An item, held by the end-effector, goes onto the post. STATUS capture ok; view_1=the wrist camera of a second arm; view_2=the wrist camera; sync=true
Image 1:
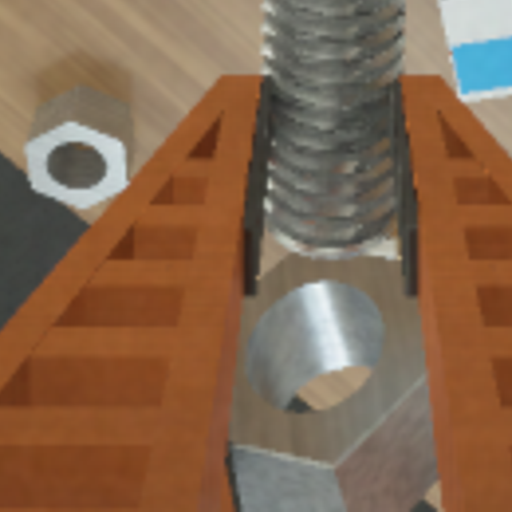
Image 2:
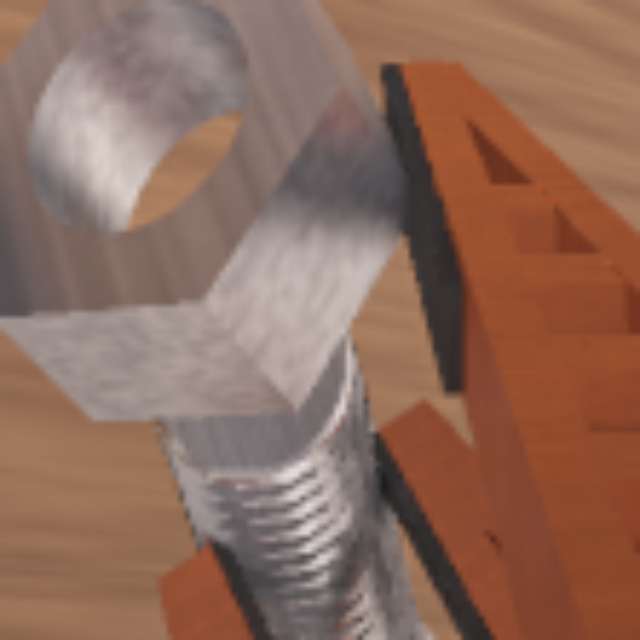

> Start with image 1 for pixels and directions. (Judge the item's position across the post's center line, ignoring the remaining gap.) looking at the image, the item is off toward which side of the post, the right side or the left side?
the left side
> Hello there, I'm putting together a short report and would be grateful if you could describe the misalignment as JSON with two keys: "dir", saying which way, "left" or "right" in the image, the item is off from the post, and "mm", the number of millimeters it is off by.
{"dir": "left", "mm": 1}
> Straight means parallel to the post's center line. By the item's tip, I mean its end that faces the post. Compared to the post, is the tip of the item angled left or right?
Left.
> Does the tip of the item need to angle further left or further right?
Further right
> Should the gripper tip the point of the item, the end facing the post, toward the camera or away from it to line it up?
Away from it
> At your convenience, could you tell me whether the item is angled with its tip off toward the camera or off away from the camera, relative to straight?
Toward
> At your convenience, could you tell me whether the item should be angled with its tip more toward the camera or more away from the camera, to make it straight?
Away
